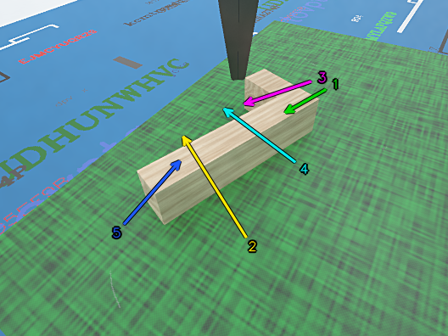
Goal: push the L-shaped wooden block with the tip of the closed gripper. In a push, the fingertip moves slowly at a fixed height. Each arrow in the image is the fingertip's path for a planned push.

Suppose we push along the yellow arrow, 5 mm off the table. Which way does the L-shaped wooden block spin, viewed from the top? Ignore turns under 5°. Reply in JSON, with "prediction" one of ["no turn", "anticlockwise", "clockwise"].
{"prediction": "clockwise"}
